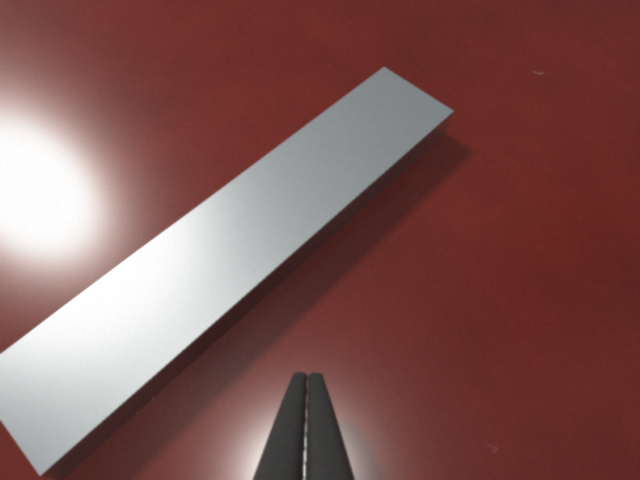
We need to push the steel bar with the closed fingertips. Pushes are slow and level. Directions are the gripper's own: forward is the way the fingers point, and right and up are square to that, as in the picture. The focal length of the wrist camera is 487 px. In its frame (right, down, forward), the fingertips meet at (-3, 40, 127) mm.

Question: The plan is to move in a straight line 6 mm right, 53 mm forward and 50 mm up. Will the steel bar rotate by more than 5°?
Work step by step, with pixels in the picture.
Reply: The push goes from (307, 394) to (331, 174).
In the picture, it goes mostly up.
The center of mass is at (256, 230).
The push's line passes right of the center of mass.
Pushing up, right of the center of mass, turns it counterclockwise.
Answer: Yes

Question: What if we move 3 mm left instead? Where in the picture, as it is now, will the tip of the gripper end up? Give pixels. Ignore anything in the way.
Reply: (297, 394)

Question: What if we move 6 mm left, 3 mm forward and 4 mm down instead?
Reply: (285, 400)

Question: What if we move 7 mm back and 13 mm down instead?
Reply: (304, 457)
